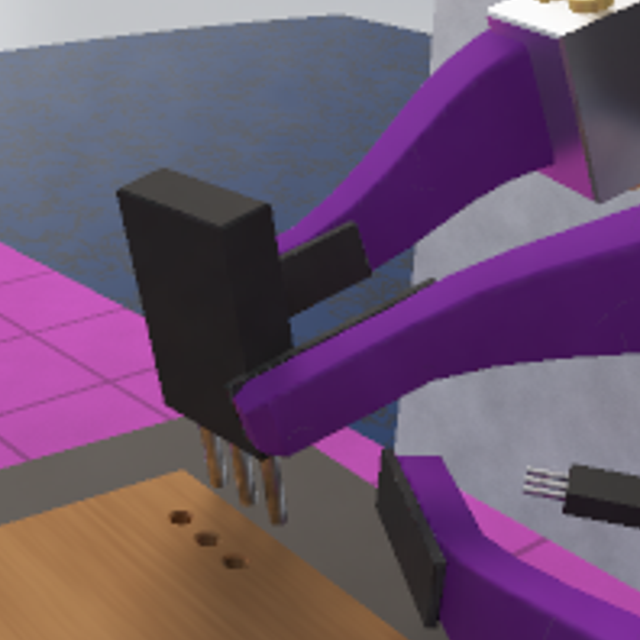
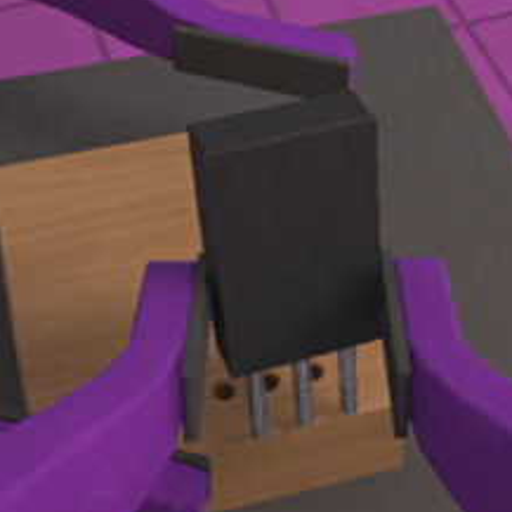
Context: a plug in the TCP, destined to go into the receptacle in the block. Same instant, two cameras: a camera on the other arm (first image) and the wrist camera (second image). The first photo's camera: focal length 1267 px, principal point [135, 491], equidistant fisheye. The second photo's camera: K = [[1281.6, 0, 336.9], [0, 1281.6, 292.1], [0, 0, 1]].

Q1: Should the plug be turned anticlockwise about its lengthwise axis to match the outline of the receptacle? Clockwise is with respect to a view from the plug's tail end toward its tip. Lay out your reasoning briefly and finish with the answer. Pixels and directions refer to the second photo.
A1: Across its tip, its midline runs from [252, 436] to [357, 406]
Matched to the receptacle, that would run from [251, 433] to [358, 408]
So it's rolled about 4° anticlockwise
=> no

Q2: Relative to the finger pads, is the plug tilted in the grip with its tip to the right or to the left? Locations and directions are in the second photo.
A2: right

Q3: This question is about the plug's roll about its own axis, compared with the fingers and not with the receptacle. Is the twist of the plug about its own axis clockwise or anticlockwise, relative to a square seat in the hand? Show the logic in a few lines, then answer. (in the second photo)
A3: Across its tip, its midline runs from [252, 436] to [357, 406]
Square in the fingers, that would run from [249, 424] to [360, 418]
So it's rolled about 18° anticlockwise
=> anticlockwise

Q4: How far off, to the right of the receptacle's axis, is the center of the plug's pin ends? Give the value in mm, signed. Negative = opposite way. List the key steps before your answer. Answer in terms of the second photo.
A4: Tip at [305, 421], receptacle at [267, 381]
Gap along the axis ≈ 1.2 mm
Pushed straight in, it lands at [305, 427]
Its miss has a component of 36.8 px to the right
Scale that way ≈ 9.07 px/mm
Offset = 36.8 / 9.07 = 4.1 mm
=> +4.1

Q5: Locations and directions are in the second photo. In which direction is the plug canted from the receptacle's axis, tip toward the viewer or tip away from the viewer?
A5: toward

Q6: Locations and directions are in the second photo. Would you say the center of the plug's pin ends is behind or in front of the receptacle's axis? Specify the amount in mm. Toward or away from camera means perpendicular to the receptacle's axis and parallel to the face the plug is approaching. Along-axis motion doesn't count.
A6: in front, 6.3 mm

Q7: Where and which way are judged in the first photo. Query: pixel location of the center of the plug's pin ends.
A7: [248, 501]

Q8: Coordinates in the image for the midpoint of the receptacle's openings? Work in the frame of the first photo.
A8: [207, 538]

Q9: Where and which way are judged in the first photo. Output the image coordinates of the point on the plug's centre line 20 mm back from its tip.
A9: [219, 347]

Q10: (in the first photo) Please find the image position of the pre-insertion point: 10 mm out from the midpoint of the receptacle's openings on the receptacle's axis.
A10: [210, 456]

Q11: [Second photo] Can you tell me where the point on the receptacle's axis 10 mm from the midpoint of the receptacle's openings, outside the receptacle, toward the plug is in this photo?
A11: [265, 325]

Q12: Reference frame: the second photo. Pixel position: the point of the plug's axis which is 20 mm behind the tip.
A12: [293, 271]

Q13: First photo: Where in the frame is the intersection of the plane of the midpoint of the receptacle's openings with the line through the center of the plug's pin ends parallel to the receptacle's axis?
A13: [248, 510]

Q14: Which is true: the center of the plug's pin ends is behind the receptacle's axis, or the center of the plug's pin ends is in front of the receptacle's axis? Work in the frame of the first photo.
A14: behind

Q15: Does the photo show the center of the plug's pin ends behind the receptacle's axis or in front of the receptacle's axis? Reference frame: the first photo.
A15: behind
